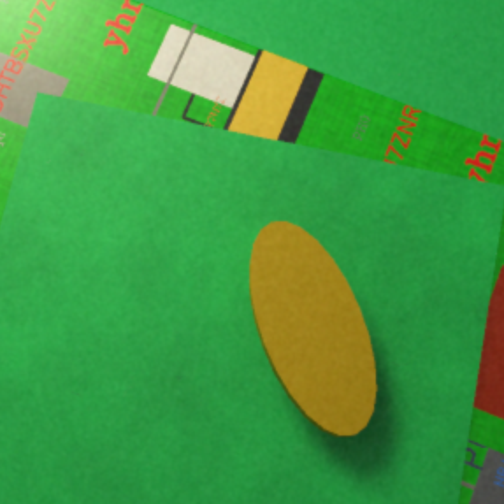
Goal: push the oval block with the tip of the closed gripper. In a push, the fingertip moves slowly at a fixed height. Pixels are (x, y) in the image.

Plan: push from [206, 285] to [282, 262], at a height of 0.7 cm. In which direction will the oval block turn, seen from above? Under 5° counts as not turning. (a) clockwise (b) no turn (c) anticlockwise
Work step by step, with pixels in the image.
In the image, it goes mostly right.
The center of mass is at [310, 328].
The push's line passes above the center of mass.
Pushing right, above the center of mass, turns it clockwise.
Answer: a
